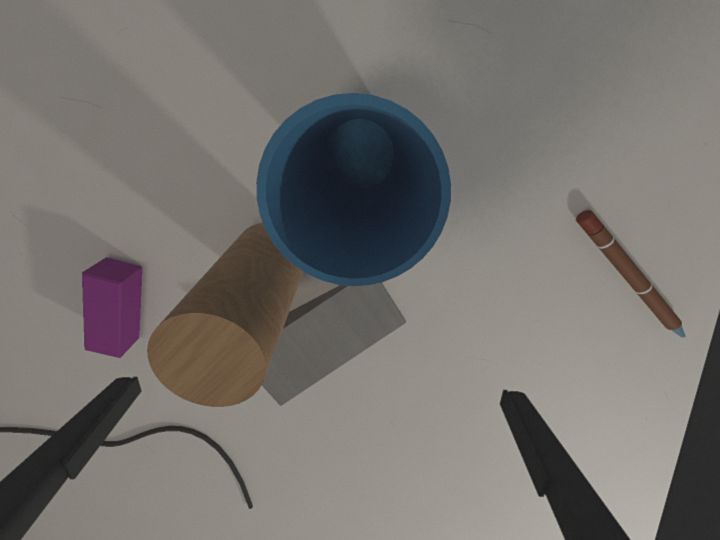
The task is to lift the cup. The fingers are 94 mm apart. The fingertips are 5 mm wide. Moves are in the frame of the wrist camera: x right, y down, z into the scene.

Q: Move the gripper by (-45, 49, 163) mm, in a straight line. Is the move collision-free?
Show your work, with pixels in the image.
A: Path of the gripper's tip: (320, 389) to (280, 384)
Height above the table: 174 mm to 48 mm
After 77 mm, a finger hits the cylinder at (190, 386).
Answer: No.

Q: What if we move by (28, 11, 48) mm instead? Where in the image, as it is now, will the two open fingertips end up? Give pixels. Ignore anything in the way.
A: (283, 374) and (525, 383)

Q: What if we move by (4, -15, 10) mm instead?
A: (174, 320) and (500, 331)

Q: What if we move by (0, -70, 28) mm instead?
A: (190, 151) and (469, 160)

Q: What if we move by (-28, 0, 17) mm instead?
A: (82, 367) and (389, 377)
